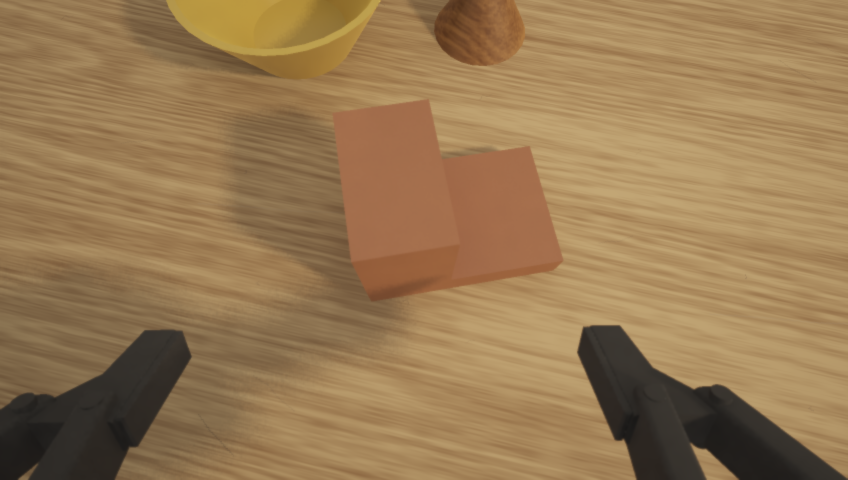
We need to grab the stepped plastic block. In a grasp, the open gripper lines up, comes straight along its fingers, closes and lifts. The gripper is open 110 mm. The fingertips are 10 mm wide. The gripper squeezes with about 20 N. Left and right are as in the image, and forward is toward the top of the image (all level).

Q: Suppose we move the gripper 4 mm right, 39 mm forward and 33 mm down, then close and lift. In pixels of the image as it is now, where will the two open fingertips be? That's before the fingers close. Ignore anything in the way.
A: (259, 248) and (547, 246)

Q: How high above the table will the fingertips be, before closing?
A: 29 mm

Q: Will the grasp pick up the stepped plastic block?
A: Yes
